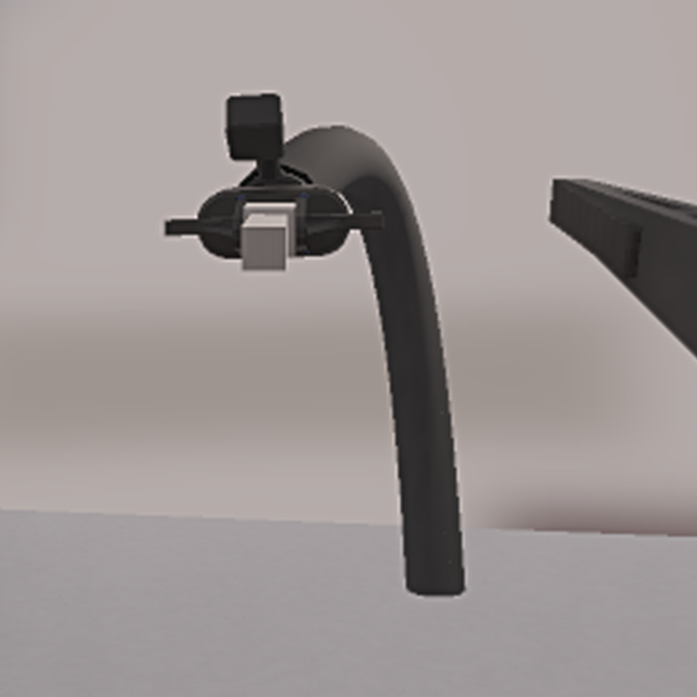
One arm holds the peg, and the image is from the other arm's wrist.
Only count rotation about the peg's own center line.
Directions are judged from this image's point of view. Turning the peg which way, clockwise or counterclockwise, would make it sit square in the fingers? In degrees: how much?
2° counterclockwise
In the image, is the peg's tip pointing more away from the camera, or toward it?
toward
